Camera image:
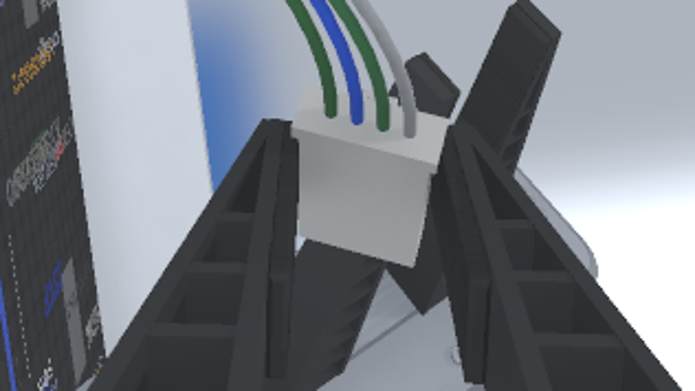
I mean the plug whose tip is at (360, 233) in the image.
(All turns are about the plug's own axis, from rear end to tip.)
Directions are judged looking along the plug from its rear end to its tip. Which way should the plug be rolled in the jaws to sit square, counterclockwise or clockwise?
counterclockwise
